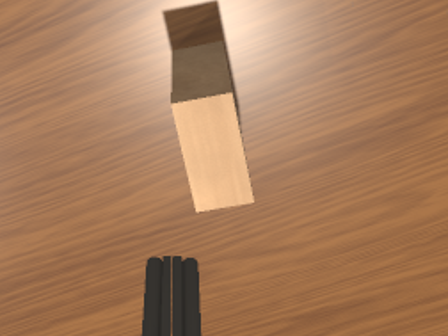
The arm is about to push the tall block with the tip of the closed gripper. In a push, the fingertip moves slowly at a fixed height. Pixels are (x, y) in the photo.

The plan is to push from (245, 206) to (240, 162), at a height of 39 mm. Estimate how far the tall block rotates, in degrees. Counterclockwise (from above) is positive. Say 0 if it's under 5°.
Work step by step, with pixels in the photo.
In the photo, it goes mostly up.
The center of mass is at (210, 121). Projected to the push's height, it's at (210, 127).
The push's line passes right of the center of mass.
Pushing up, right of the center of mass, turns it counterclockwise.
Answer: 11
